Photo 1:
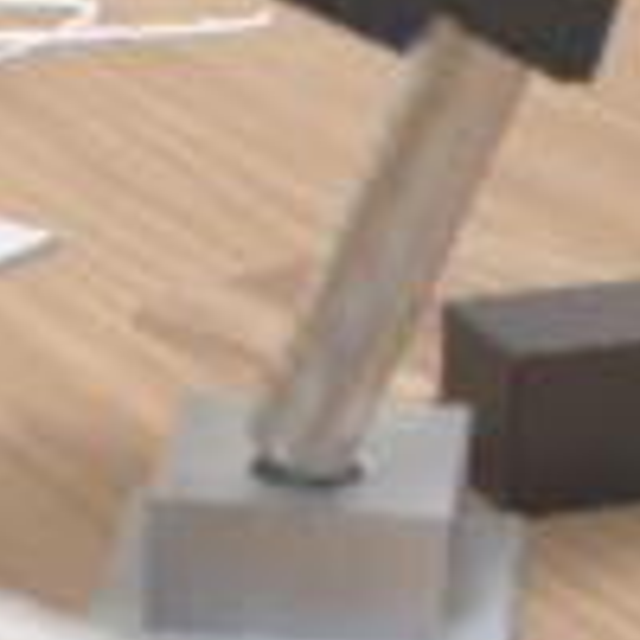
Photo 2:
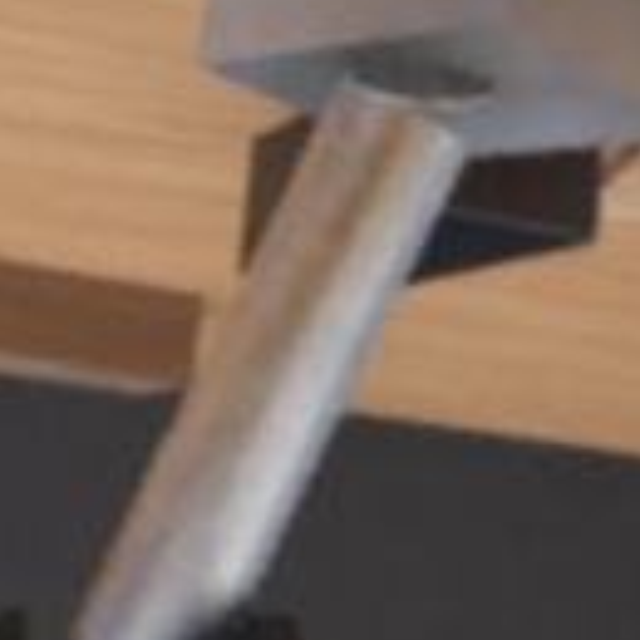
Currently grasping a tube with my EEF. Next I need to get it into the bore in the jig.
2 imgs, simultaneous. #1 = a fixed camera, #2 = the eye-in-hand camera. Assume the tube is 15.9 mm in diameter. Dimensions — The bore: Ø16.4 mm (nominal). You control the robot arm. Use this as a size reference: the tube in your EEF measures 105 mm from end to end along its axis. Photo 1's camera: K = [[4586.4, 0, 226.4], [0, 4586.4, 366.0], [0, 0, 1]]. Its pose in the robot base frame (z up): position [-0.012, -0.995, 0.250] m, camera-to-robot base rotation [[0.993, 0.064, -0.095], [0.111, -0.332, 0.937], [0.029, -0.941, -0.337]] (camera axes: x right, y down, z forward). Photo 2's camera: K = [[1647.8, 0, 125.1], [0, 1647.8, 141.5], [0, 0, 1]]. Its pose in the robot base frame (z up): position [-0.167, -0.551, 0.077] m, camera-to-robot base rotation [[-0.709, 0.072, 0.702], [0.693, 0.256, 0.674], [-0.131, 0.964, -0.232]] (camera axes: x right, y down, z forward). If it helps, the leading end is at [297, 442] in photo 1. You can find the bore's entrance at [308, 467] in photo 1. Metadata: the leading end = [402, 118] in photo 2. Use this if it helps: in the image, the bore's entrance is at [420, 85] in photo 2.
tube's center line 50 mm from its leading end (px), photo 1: [436, 137]
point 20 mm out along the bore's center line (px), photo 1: [313, 330]
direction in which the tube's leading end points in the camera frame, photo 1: [-0.36, 0.82, 0.45]
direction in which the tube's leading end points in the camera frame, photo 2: [0.45, -0.89, 0.04]
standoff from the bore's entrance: 0.0052 m
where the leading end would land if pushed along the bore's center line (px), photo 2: [407, 73]
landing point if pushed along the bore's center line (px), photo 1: [296, 477]
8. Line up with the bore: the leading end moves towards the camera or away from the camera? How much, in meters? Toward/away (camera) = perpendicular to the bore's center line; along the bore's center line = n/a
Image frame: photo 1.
away, 0.0043 m
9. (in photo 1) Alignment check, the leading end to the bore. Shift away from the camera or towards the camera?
away
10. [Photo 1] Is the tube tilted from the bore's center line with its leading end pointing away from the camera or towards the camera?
away
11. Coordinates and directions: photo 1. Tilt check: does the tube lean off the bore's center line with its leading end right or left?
left
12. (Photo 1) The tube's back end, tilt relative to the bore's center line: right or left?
right
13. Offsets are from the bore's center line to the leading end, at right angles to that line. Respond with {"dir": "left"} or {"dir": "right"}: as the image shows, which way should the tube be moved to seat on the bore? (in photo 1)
{"dir": "right"}
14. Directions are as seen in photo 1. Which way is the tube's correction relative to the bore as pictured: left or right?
Right
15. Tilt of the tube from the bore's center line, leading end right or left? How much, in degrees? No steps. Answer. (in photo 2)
right, 20°
